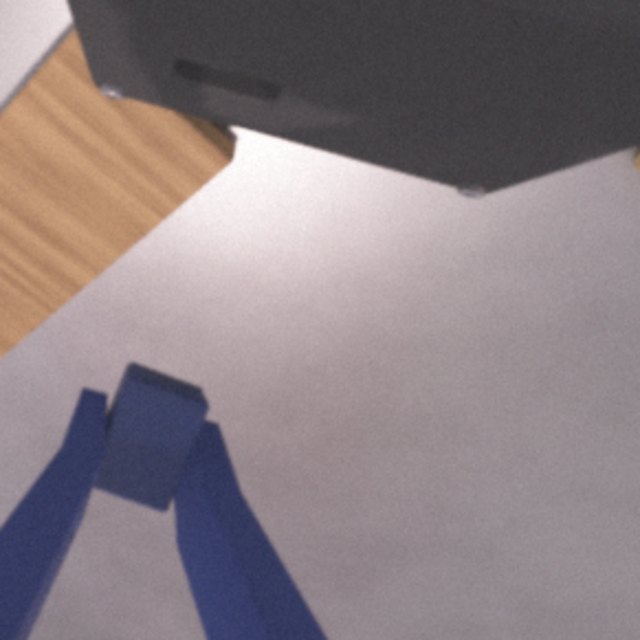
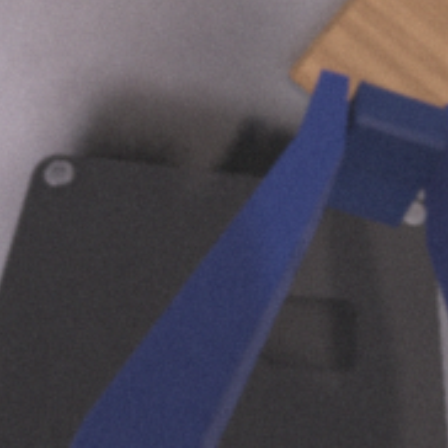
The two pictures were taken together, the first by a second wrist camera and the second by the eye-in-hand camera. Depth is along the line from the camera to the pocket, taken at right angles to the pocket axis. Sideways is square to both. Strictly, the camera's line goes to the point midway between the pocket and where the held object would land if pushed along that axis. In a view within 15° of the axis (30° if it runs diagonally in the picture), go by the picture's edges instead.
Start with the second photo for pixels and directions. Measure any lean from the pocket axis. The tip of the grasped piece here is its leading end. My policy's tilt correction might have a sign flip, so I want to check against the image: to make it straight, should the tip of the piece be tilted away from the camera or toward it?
The tip should be tilted away from the camera.
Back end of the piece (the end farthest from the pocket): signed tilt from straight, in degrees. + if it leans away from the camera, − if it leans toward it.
11°
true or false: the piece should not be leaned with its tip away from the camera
false
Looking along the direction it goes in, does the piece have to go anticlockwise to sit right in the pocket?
Yes
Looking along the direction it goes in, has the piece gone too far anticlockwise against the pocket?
No
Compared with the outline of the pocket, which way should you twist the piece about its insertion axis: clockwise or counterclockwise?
Twist it counterclockwise.
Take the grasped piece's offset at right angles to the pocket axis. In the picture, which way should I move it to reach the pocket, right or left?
right
